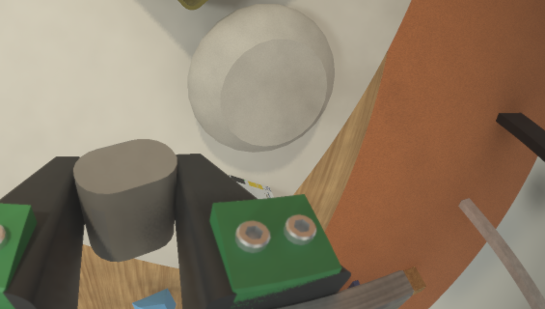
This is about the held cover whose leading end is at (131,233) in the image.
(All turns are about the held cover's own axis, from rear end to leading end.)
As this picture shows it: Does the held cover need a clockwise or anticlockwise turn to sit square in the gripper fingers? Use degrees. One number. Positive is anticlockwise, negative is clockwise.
-22

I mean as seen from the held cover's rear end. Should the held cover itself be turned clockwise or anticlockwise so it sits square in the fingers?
clockwise

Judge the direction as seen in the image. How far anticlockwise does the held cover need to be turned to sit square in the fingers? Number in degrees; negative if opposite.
-22

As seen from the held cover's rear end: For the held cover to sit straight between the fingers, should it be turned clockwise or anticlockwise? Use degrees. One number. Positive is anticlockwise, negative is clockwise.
-22
